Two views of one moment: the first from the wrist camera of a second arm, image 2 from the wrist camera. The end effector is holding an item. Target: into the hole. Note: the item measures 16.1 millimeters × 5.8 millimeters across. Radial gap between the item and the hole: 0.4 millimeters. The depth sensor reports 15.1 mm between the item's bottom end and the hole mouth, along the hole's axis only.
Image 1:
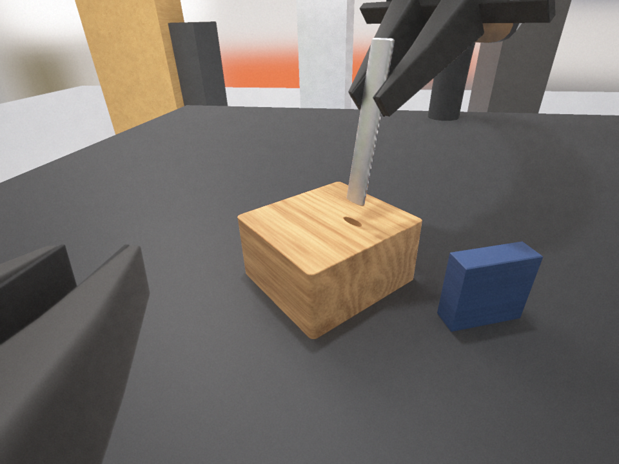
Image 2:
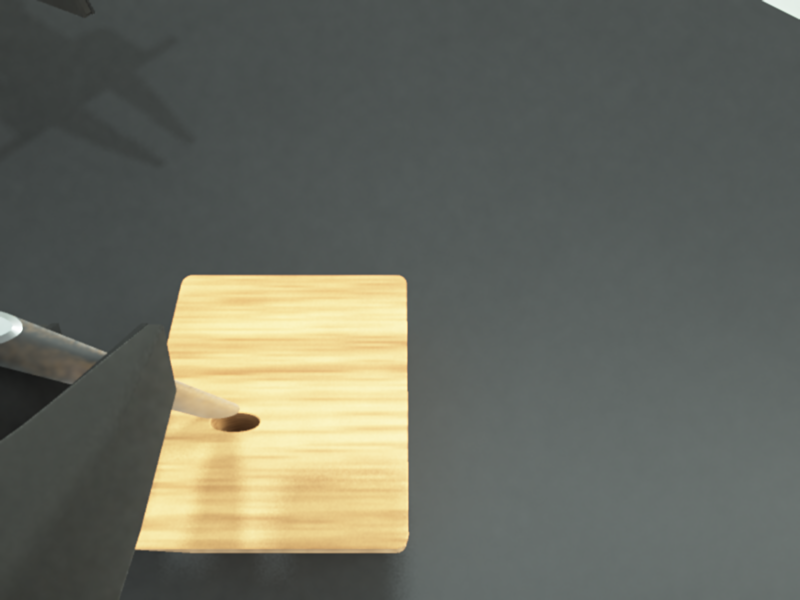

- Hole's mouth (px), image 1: [352, 221]
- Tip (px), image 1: [355, 202]
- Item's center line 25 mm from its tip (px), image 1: [361, 165]
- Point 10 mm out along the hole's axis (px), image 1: [353, 208]
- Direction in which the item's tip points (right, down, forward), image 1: [-0.11, 0.90, 0.42]
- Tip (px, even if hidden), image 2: [215, 409]
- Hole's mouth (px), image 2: [234, 422]
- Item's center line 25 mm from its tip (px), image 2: [181, 398]
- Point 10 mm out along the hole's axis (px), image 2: [225, 414]
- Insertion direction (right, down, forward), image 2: [0.00, 0.47, 0.88]
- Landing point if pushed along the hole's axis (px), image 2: [229, 421]
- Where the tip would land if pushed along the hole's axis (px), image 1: [354, 222]

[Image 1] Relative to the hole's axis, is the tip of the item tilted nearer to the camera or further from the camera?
Nearer

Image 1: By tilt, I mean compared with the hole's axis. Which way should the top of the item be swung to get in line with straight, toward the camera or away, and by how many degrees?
Toward the camera, 6°

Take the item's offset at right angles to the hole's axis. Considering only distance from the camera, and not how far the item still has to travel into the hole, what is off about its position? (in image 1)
It is too close to the camera

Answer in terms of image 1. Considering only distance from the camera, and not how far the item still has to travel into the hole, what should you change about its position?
Move it farther from the camera
